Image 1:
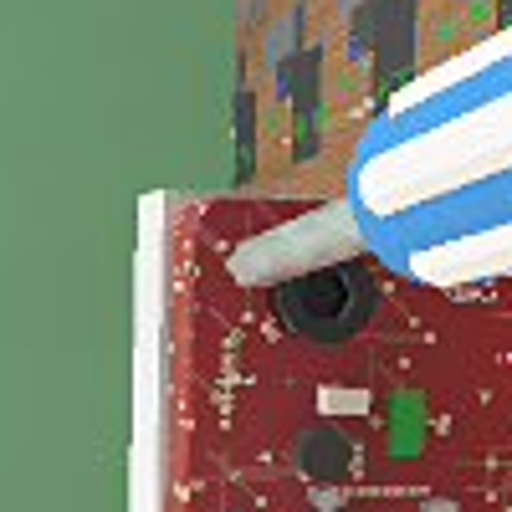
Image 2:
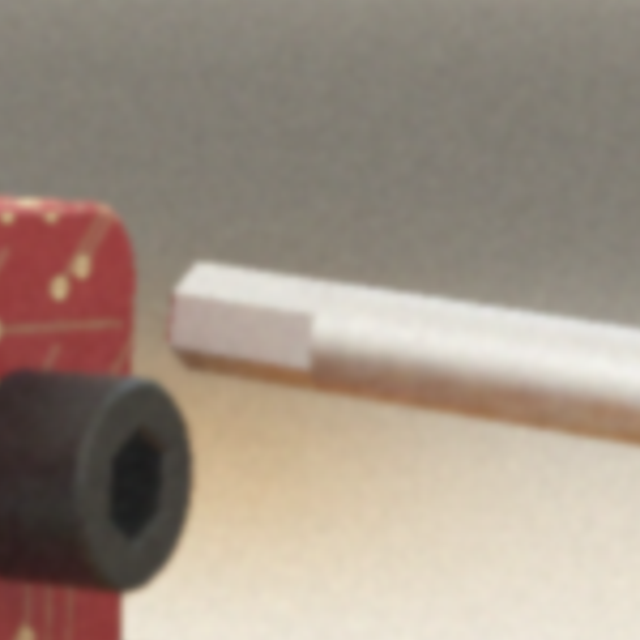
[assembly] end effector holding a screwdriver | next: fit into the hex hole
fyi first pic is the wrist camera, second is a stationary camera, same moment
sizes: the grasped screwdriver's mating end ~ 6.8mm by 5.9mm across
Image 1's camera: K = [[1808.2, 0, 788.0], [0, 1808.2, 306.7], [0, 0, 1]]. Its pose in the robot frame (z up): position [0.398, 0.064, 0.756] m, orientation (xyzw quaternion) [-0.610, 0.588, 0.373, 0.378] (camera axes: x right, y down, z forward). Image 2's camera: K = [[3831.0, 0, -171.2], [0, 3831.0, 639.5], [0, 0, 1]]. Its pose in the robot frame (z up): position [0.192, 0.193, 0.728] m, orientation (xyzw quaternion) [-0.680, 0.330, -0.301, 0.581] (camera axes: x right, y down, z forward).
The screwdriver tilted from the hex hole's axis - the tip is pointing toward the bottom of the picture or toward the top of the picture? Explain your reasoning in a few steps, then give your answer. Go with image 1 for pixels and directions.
Tip at (251, 265)
50 mm back along its center line: (368, 220)
If it were straight, that would be at (326, 266)
The difference has a component of 47.0 px toward the top of the picture
At about 8.83 px/mm, that's 47.0 / 8.83 = 5.3 mm
Its back end leans asin(5.3 / 50) = 6° that way, so its tip points toward the bottom of the picture
Answer: down

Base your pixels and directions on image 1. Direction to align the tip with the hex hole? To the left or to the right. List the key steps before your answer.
Tip at (251, 265), hex hole at (327, 295)
Gap along the axis ≈ 0.6 mm
Pushed straight in, it lands at (250, 265)
Its miss has a component of 76.6 px to the left
Scale that way ≈ 7.33 px/mm
Offset = 76.6 / 7.33 = 10.5 mm
Answer: right

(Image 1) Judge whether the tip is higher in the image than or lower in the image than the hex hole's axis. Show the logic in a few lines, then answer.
Tip at (251, 265), hex hole at (327, 295)
Gap along the axis ≈ 0.6 mm
Pushed straight in, it lands at (250, 265)
Its miss has a component of 30.3 px toward the top of the picture
Scale that way ≈ 7.19 px/mm
Offset = 30.3 / 7.19 = 4.2 mm
Answer: higher

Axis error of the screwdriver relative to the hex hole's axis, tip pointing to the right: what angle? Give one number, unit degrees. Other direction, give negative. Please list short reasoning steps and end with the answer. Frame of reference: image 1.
Tip at (251, 265)
50 mm back along its center line: (368, 220)
If it were straight, that would be at (326, 266)
The difference has a component of 43.5 px to the right
At about 8.88 px/mm, that's 43.5 / 8.88 = 4.9 mm
Its back end leans asin(4.9 / 50) = 6° that way, so its tip points to the left
Answer: -6
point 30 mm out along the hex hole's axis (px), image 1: (376, 299)
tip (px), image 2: (186, 315)
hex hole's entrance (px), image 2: (139, 486)
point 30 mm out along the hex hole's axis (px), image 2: (578, 528)
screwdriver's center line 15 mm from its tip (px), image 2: (407, 351)
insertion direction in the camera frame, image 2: [-0.80, -0.11, 0.59]
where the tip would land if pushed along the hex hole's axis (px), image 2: (179, 315)
